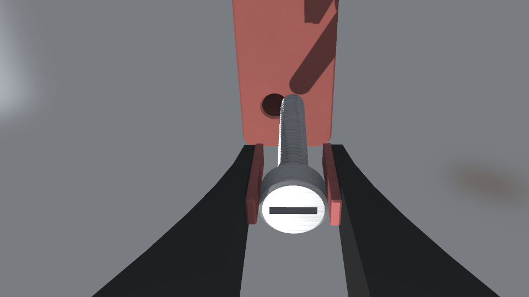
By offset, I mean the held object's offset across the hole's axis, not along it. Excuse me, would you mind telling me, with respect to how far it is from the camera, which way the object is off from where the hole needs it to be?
Too near the camera
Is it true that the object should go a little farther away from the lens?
Yes
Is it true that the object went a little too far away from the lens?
No
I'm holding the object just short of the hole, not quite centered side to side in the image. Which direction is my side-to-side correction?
Leftward.
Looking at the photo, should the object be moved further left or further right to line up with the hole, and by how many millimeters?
Further left, 8 mm
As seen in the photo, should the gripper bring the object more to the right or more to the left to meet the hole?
It should bring it more to the left.
